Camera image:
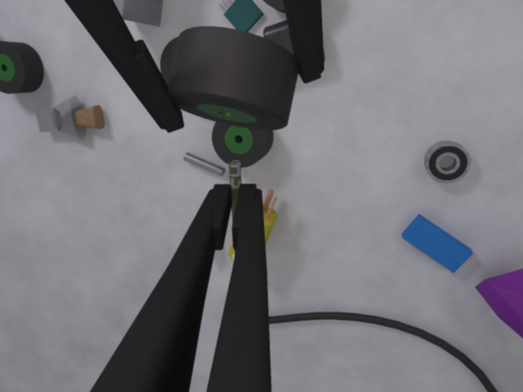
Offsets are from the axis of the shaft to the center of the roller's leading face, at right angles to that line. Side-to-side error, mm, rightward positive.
-1.6 mm
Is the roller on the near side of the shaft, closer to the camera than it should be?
No
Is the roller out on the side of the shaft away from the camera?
Yes
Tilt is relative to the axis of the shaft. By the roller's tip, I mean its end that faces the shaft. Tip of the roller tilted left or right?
Left
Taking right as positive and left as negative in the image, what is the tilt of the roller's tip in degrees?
-16°
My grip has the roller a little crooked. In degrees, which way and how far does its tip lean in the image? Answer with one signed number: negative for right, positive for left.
16°
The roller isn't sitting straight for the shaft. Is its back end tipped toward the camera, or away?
Away
